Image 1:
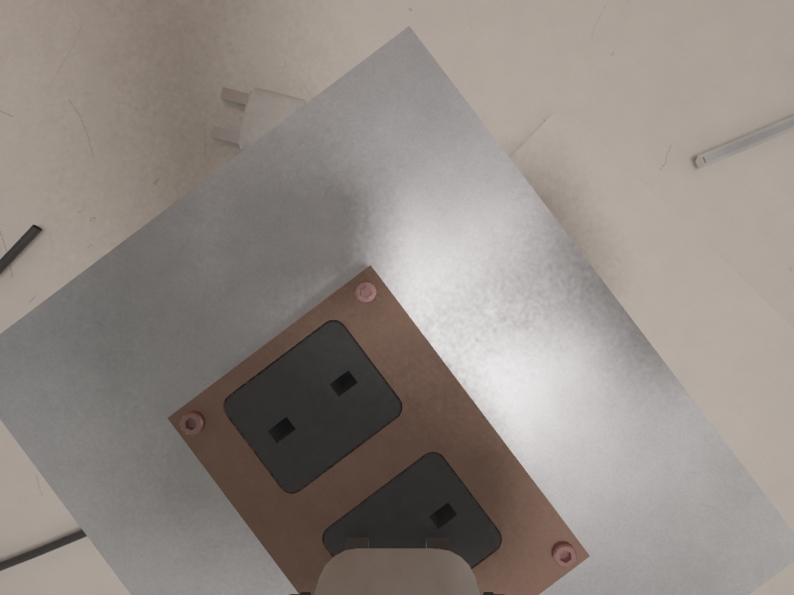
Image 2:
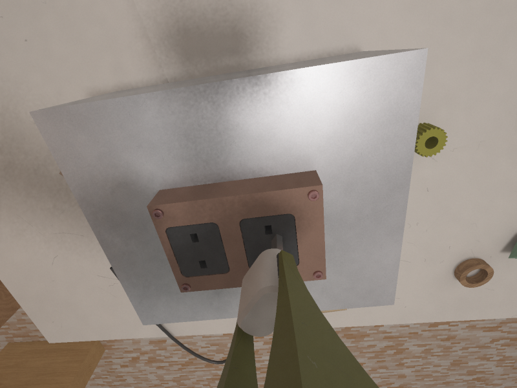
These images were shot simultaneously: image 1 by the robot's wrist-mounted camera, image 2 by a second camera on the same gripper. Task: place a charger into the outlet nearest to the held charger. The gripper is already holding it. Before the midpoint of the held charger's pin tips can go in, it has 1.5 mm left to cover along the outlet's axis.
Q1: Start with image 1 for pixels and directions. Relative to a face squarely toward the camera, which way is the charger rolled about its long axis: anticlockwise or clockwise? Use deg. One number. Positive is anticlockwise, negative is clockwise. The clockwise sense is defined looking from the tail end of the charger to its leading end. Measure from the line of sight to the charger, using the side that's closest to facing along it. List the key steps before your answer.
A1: Across its leading end, its midline runs from (346, 543) to (448, 544)
Square to the camera, that would run from (346, 543) to (448, 544)
So it's rolled about 0°
Answer: 0
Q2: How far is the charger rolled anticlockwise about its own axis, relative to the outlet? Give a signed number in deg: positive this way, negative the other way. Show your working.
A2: Across its leading end, its midline runs from (346, 543) to (448, 544)
Matched to the outlet, that would run from (357, 575) to (437, 512)
So it's rolled about 37° clockwise
Answer: -37
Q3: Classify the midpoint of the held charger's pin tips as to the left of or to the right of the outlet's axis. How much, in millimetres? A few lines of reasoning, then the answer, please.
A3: Leading end at (397, 543), outlet at (412, 539)
Gap along the axis ≈ 1.5 mm
Pushed straight in, it lands at (397, 540)
Its miss has a component of 14.5 px to the left
Scale that way ≈ 3.54 px/mm
Offset = 14.5 / 3.54 = 4.1 mm
Answer: Left, 4.1 mm
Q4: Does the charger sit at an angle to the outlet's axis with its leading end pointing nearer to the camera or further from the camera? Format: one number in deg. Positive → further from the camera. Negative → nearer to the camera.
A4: 2
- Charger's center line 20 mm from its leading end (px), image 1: (397, 593)
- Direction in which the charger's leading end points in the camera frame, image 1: [0.00, 0.04, 1.00]
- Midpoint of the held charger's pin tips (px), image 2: (268, 250)
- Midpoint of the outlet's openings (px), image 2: (270, 244)
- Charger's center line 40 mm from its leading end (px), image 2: (266, 301)
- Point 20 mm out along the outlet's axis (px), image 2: (271, 266)
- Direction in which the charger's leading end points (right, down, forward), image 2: [0.05, -0.45, 0.89]
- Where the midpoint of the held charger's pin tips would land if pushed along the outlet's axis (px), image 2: (268, 248)
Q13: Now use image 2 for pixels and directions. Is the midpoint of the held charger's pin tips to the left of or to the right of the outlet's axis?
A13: Left
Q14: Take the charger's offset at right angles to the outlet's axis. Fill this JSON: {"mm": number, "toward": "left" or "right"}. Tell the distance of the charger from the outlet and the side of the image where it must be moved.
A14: {"mm": 1.7, "toward": "right"}
